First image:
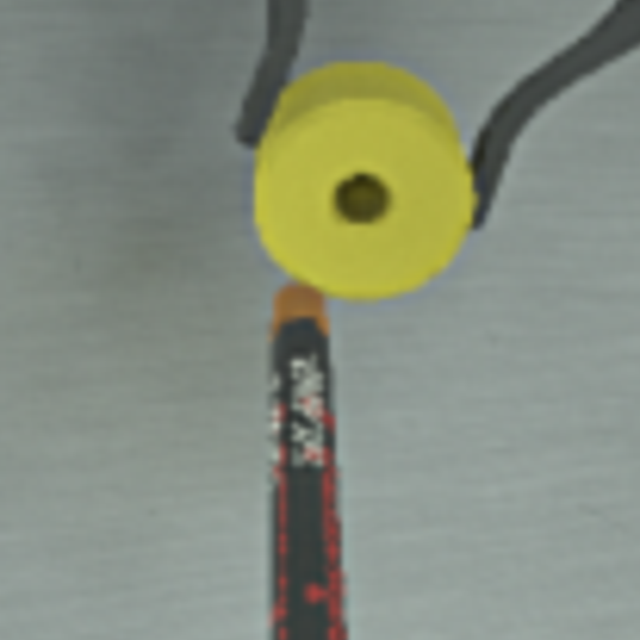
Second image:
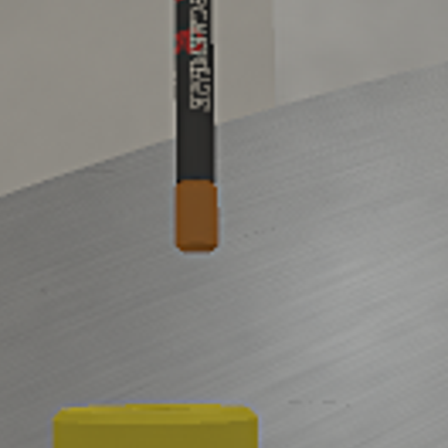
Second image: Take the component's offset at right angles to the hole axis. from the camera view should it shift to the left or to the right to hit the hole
to the left
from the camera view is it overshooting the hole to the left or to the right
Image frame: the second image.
to the right
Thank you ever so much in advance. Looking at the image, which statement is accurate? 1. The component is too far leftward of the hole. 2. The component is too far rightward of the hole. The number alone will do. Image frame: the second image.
2
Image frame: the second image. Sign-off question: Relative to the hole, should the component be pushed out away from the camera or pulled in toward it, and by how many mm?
In toward the camera, 8.8 mm
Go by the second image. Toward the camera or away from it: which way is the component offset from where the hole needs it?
Away
